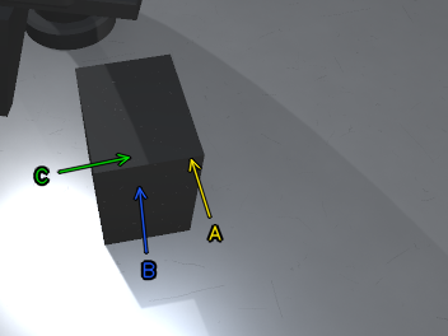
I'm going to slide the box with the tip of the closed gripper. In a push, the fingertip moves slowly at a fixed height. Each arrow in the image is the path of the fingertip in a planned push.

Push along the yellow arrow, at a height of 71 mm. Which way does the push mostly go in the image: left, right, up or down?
up

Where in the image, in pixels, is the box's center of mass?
(135, 154)

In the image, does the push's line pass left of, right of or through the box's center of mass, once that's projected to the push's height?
Right of it

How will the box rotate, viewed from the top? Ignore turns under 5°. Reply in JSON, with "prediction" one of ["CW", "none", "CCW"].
{"prediction": "CCW"}
